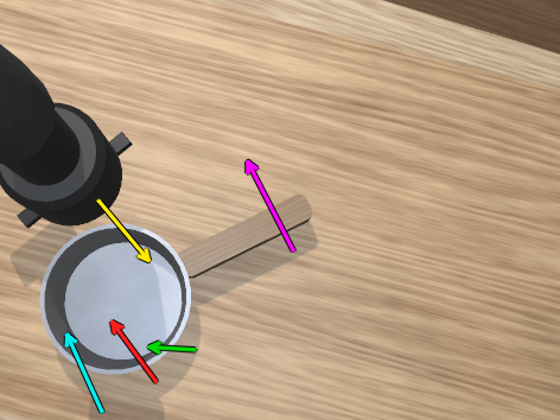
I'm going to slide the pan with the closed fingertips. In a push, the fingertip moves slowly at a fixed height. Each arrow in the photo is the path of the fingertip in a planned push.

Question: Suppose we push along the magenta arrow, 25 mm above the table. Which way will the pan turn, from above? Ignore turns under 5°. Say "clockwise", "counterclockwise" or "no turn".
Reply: counterclockwise
